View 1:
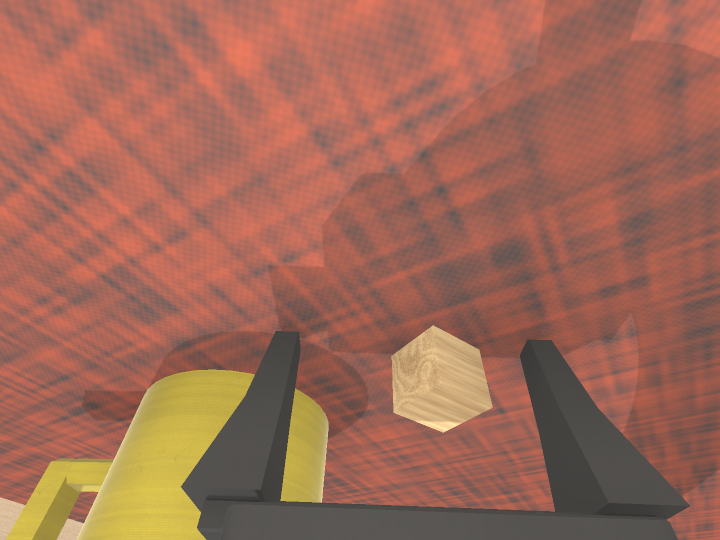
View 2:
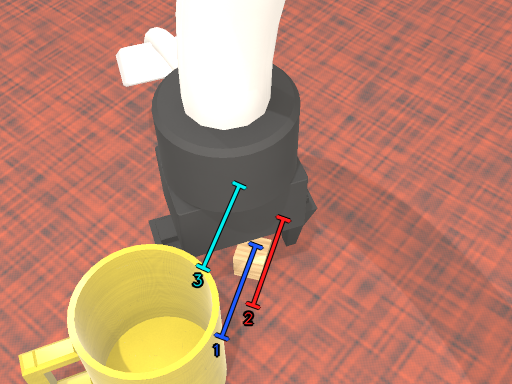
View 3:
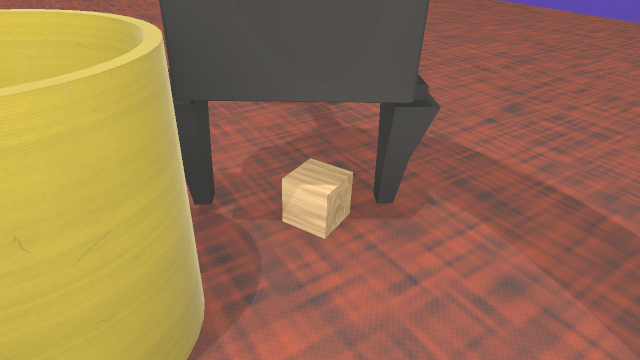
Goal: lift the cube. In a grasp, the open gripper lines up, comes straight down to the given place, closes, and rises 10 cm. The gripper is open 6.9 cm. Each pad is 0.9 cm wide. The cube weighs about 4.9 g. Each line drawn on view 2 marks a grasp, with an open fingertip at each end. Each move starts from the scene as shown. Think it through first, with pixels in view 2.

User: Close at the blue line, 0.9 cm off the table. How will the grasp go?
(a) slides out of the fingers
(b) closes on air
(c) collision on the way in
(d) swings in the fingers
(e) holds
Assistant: Open fingertips: (221, 336) and (255, 245)
Way in: a finger hits the mug at (215, 286).
Answer: c

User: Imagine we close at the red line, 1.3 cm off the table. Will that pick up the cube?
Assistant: Open fingertips: (252, 305) and (283, 218)
Way in: clear.
The fingers overlap it by 0.7 cm from their tips.
Width at the pads: 1.9 cm
Once gripped, the pads press on it head-on.
Weight: about 4.9 g
Center of mass: (252, 257), 0.9 cm horizontally from the middle of where it's gripped
The pads can hold that.
Answer: Yes.
